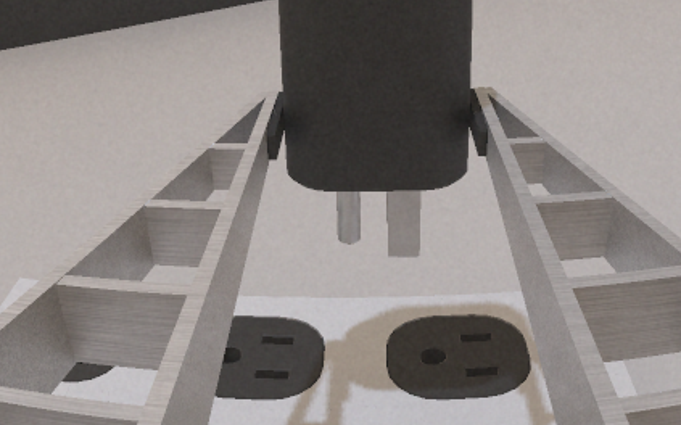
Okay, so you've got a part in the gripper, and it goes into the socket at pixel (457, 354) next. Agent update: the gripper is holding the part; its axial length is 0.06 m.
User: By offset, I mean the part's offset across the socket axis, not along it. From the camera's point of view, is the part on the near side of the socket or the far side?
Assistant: The near side.
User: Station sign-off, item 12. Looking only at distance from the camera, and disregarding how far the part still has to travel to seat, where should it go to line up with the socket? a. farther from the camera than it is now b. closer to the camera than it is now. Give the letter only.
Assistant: a
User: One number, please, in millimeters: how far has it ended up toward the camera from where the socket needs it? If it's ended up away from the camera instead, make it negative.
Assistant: +5.2 mm
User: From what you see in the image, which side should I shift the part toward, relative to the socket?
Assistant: The right
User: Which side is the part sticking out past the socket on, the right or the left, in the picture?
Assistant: left
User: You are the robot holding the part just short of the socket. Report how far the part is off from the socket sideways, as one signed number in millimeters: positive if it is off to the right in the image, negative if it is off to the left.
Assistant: -18.1 mm
